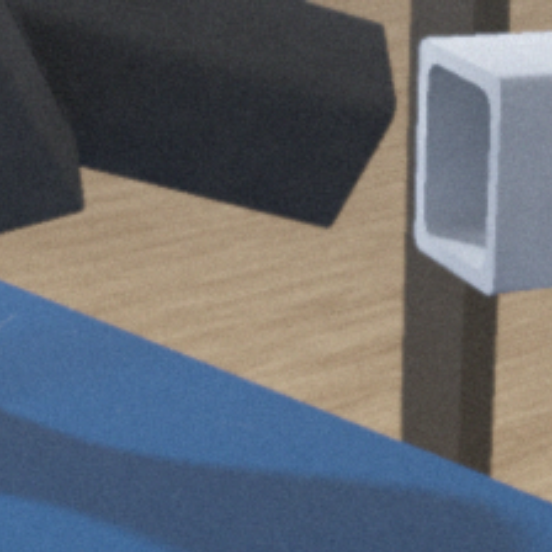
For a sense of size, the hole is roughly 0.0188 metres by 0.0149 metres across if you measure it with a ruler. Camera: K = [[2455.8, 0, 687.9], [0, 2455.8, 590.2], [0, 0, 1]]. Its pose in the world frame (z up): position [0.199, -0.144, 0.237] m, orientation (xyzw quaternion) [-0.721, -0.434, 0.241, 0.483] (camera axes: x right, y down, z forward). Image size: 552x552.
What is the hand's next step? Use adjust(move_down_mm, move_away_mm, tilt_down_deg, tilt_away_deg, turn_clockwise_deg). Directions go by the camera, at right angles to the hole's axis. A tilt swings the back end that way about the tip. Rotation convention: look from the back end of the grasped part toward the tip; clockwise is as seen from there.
adjust(4.6, 3.6, 18, -2, -30)
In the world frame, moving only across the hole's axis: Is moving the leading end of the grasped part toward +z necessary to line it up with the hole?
No
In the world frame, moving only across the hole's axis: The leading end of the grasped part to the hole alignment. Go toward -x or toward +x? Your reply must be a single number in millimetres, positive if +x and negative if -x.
-2.2
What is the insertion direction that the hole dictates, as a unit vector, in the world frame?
[0.00, 1.00, 0.00]
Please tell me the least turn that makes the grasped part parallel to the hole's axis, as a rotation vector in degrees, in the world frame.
[17, 0, 7]
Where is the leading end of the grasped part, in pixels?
(354, 127)
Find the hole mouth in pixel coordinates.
(456, 165)
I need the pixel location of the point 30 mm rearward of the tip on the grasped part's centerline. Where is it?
(56, 45)
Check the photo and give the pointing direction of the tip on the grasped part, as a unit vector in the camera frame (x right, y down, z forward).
[0.85, 0.16, 0.50]
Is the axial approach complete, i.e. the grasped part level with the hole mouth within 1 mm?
No
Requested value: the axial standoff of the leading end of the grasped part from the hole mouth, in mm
12.3 mm
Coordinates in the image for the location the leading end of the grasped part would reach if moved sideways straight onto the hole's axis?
(345, 174)
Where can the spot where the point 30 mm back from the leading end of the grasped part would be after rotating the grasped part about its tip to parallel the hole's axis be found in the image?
(55, 148)
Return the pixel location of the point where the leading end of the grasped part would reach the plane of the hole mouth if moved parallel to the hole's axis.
(467, 119)
